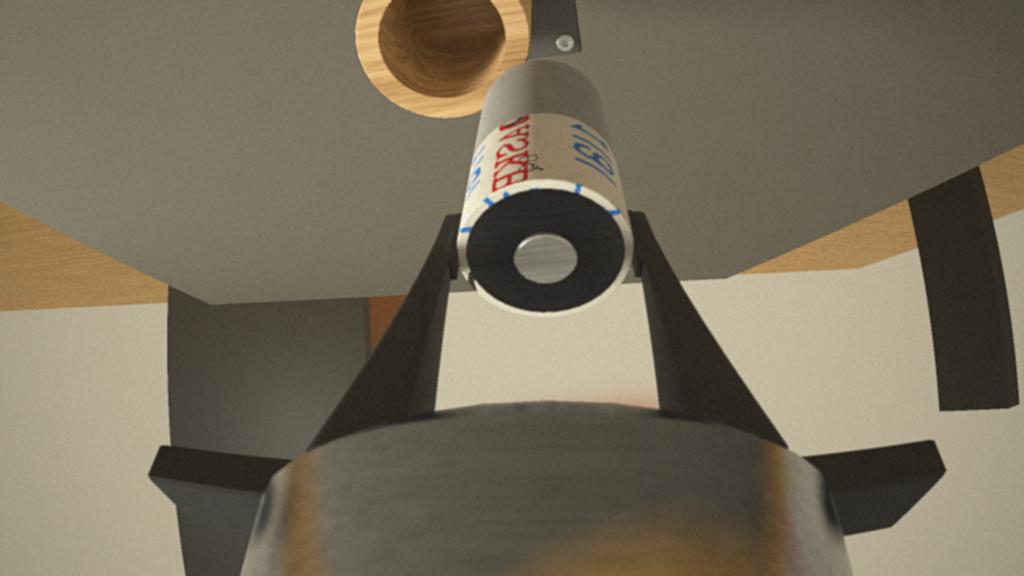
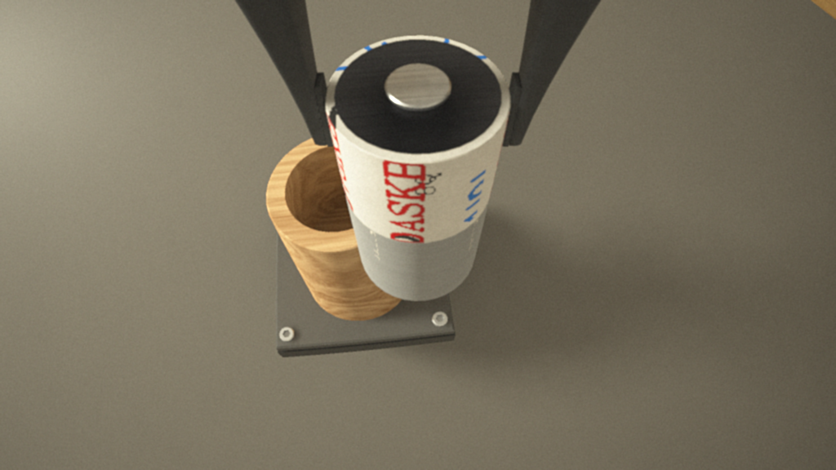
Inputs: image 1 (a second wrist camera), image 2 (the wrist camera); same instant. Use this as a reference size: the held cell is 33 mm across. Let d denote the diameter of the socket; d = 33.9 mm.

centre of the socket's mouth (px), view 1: (441, 40)
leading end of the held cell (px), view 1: (542, 115)
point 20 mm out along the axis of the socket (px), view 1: (428, 65)
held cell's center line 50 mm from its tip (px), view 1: (545, 221)
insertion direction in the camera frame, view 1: [0.04, -0.68, 0.74]
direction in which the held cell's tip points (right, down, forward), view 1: [0.04, -0.68, 0.74]
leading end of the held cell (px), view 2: (417, 247)
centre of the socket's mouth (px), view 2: (336, 185)
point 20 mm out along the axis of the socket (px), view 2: (326, 145)
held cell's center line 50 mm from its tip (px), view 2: (417, 129)
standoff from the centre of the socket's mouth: 0.15 cm
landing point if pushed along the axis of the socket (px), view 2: (417, 249)
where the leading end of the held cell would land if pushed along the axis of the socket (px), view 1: (542, 113)

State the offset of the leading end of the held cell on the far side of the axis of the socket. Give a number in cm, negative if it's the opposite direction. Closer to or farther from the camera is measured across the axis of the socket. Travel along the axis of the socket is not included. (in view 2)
-2.69

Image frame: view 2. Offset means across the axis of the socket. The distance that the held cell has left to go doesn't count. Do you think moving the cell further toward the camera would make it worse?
Yes

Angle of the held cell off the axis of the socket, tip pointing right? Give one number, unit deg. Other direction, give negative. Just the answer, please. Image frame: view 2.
0.0

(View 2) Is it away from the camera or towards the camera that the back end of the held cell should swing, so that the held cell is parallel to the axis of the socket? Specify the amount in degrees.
0.0 degrees
